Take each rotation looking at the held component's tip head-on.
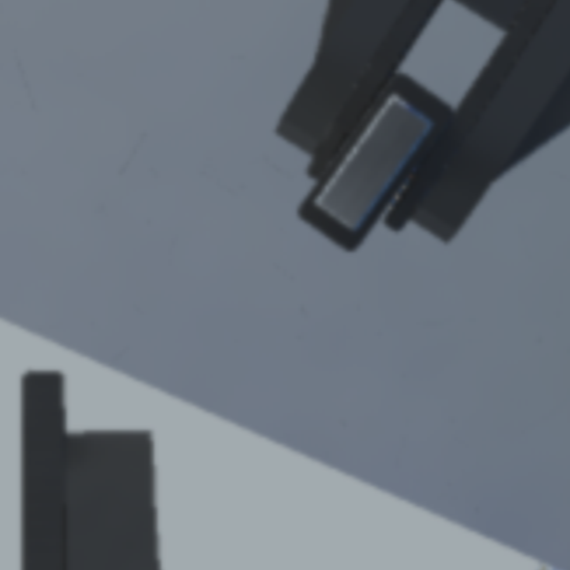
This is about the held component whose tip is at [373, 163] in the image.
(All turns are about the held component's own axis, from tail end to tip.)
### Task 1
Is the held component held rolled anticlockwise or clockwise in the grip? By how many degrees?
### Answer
clockwise, 2.7°
